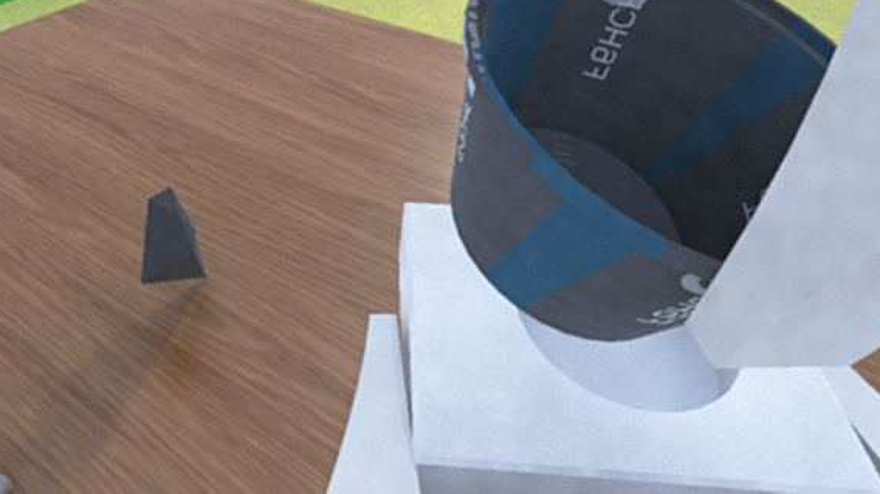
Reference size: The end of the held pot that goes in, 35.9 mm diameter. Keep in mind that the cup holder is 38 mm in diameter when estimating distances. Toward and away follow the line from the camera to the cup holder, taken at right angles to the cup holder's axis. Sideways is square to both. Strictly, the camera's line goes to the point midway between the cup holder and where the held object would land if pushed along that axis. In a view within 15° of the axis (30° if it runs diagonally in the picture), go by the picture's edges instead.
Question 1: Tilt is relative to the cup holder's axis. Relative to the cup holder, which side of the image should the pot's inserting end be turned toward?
Right
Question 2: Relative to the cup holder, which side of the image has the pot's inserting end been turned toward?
Left
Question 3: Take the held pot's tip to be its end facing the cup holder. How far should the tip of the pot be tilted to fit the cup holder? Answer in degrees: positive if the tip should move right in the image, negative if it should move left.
+15°
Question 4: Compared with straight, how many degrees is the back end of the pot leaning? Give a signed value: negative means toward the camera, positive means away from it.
-4°
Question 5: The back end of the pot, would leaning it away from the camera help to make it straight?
Yes
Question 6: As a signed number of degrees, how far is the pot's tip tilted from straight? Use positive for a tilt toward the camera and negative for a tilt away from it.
-4°
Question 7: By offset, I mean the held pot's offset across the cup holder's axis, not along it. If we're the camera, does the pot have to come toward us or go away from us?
away from us
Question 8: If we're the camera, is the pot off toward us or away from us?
toward us
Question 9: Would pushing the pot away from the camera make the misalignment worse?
No
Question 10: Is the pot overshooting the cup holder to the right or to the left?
left
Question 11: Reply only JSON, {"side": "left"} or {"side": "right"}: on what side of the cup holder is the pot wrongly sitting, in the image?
{"side": "left"}
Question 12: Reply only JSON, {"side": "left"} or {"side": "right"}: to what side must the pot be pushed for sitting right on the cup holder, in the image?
{"side": "right"}
